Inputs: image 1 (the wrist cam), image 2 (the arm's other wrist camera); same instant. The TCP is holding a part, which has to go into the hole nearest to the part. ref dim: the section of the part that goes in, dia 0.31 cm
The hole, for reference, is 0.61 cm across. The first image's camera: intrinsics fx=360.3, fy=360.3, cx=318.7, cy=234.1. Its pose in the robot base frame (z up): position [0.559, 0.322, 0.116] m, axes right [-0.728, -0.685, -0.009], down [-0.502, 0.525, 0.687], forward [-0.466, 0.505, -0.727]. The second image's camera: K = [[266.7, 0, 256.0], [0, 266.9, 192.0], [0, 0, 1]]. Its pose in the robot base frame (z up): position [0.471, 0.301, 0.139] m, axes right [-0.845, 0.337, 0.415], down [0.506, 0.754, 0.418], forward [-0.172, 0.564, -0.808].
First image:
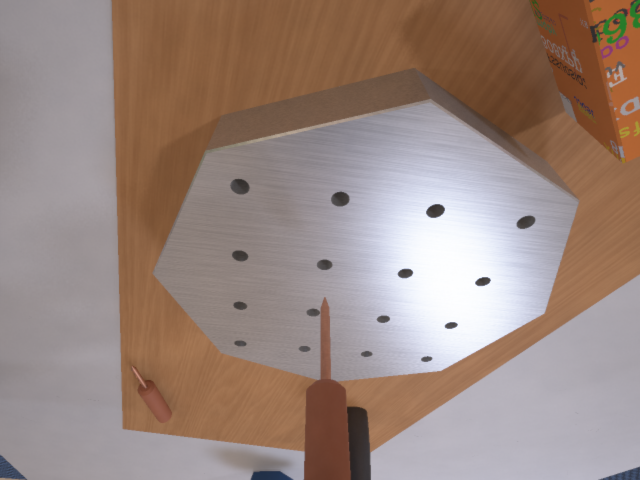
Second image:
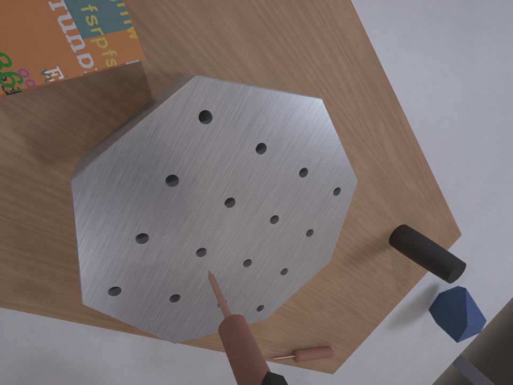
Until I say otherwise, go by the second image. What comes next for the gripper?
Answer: It's lined up and straight, so guide it straight in.
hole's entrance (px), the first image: (324, 264)
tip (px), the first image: (324, 297)
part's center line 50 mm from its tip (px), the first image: (326, 459)
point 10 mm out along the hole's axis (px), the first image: (324, 285)
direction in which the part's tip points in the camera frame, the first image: [0.00, -0.69, 0.73]
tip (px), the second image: (208, 271)
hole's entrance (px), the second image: (201, 252)
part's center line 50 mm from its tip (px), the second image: (249, 366)
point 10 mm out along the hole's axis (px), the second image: (206, 264)
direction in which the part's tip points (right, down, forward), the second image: [-0.42, -0.41, 0.81]
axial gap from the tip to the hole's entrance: 15.4 mm
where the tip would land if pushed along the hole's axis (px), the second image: (201, 252)
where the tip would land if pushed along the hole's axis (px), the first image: (324, 264)
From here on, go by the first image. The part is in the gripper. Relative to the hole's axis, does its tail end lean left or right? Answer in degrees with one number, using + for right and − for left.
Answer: 0
